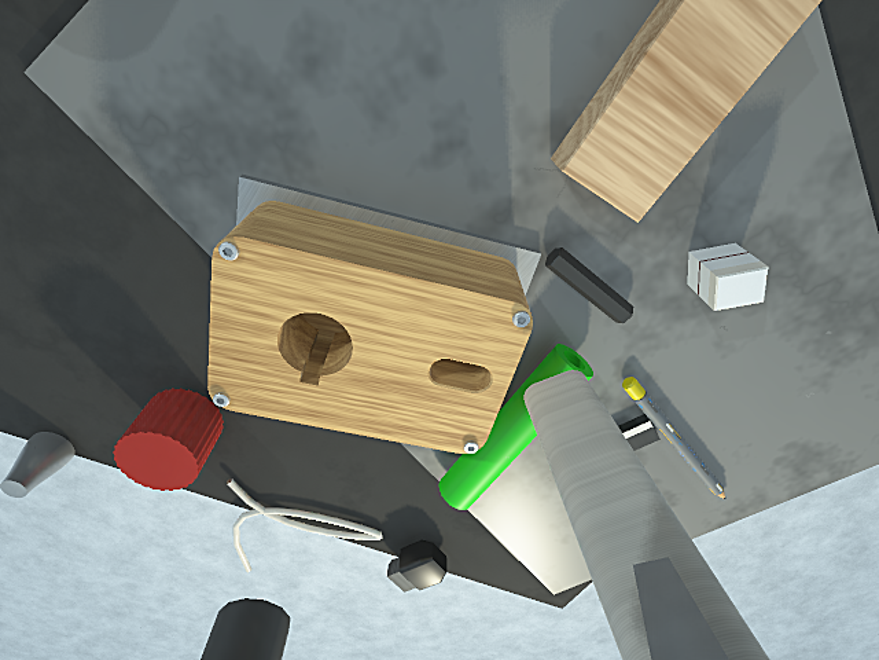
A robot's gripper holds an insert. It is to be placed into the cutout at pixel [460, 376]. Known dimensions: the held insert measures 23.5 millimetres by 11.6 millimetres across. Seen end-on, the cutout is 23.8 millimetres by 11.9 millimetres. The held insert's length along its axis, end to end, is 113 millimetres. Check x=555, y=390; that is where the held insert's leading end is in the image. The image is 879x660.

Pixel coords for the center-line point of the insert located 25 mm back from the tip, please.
x=575, y=430

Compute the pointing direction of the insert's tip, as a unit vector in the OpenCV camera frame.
[-0.06, -0.39, 0.92]

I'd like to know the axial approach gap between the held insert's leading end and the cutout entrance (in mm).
10.2 mm

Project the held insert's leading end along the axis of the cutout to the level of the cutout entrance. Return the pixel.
x=550, y=373

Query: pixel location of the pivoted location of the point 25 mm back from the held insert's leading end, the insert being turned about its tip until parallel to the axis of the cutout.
x=571, y=438

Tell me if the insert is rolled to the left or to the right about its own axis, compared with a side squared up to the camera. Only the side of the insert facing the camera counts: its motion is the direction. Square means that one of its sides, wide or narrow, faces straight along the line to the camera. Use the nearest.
Right

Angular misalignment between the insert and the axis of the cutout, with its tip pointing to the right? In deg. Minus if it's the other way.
-3.9

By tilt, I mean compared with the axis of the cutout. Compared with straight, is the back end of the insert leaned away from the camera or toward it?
Toward the camera

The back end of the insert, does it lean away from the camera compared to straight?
No

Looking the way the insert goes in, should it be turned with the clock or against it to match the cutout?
With it

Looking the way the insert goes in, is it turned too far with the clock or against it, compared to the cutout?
Against it
